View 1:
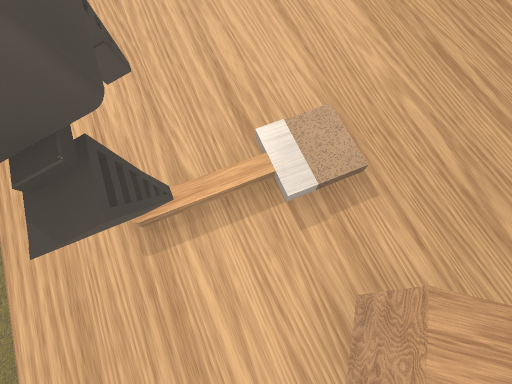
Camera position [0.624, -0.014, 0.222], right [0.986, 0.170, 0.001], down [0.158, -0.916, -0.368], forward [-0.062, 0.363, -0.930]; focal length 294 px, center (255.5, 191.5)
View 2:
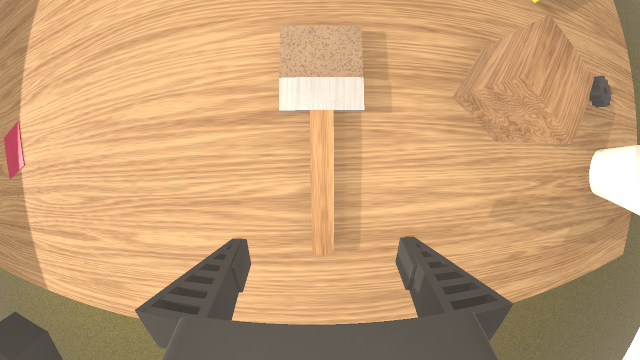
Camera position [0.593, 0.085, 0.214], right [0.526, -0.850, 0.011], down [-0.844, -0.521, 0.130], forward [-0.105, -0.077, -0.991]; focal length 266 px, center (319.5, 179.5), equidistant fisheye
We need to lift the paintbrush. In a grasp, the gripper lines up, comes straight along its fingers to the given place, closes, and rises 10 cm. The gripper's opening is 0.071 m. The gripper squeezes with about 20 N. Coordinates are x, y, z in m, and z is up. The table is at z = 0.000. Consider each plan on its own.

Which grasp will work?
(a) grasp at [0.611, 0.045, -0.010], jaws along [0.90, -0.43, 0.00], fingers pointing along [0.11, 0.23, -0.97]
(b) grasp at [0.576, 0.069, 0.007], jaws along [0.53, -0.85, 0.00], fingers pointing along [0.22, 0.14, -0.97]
(b)

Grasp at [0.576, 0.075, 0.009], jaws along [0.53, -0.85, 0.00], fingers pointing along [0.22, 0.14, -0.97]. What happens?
It's held firmly, and lifts cleanly.

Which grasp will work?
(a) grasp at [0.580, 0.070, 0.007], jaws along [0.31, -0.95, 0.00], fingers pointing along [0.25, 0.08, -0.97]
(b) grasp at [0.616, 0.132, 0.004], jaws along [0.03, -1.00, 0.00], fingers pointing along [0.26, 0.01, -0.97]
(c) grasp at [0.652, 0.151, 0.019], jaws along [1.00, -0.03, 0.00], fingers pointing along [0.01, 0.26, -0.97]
(a)

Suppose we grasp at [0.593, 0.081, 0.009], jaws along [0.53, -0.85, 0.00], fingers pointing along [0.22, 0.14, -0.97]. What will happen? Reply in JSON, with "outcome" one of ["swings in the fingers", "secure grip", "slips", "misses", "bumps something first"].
{"outcome": "secure grip"}

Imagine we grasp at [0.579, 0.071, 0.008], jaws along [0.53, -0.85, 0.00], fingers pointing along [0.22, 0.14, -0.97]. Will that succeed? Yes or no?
Yes
